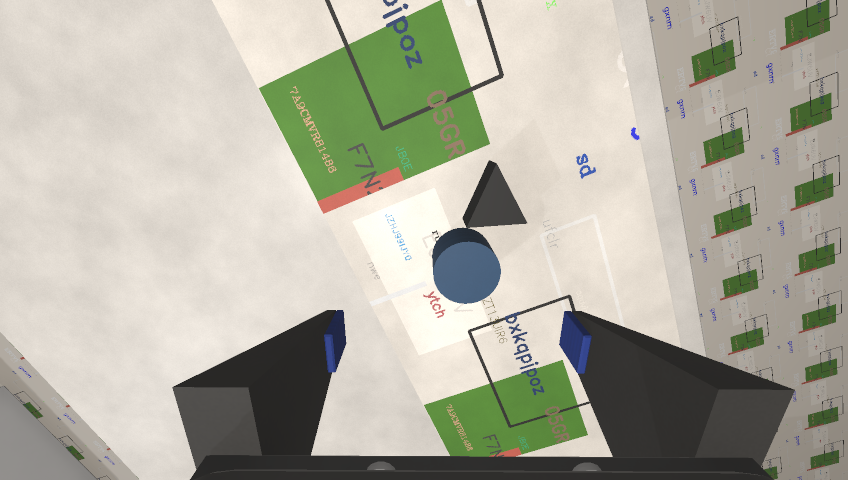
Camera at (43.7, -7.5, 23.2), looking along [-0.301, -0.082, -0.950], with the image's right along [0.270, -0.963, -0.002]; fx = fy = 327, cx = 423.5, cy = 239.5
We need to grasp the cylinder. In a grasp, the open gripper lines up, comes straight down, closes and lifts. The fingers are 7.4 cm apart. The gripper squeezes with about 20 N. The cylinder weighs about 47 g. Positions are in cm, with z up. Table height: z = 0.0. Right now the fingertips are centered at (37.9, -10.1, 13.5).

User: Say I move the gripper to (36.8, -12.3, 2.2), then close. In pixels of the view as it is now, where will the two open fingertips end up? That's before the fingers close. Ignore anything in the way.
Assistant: (410, 253) and (518, 254)

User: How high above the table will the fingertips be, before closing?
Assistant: 2.2 cm

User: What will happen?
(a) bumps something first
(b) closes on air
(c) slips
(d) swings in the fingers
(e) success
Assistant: e

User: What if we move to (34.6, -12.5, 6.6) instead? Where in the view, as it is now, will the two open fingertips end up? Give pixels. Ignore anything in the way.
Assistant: (400, 316) and (528, 317)

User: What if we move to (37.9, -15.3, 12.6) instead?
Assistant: (482, 345) and (676, 346)
